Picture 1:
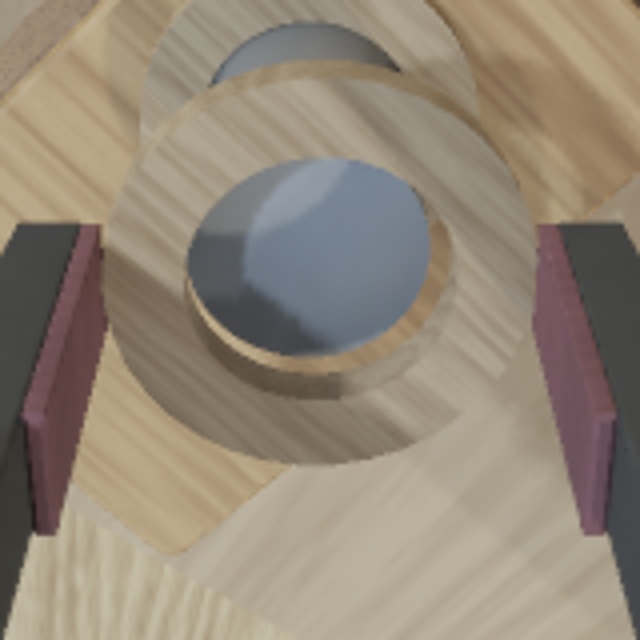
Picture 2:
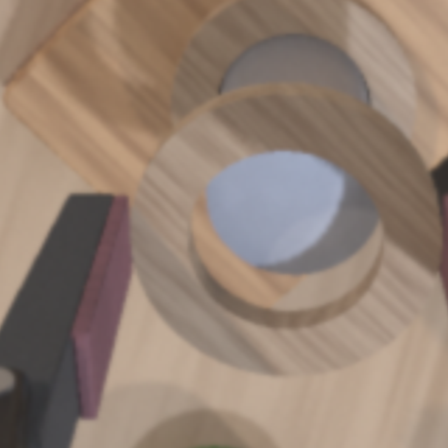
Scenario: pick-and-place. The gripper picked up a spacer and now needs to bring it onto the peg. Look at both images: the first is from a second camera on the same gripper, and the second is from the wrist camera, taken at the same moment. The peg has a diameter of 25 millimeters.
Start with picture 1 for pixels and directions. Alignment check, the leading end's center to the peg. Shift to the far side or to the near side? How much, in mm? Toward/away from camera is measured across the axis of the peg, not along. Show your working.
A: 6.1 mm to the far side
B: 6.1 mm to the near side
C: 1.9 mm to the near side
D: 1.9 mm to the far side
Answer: Picture 1: leading end at [318, 258], peg at [307, 250]
Picture 2: leading end at [287, 226], peg at [295, 196]
Let g be the gap along the axis, d the offset away from picture 1's camera, and s the offset to the right in picture 1
s ≈ 1.1 mm
In picture 1 it looks 0.8 mm out along the axis: 0.43 g + 0.9 d - 0.01 s = 0.8
In picture 2 it looks 4.1 mm out along the axis: 0.41 g - 0.91 d - 0.03 s = 4.1
Solving: g = 5.9 mm, d = -1.9 mm
Answer: D
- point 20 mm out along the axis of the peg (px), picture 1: [305, 344]
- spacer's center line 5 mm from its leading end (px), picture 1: [320, 282]
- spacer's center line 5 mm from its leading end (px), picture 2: [285, 242]
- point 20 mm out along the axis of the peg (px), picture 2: [296, 262]
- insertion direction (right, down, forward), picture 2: [0.00, -0.33, 0.94]
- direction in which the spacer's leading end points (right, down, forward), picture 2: [0.05, -0.31, 0.95]
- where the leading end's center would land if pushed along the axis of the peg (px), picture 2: [287, 208]
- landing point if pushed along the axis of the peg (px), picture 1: [318, 233]
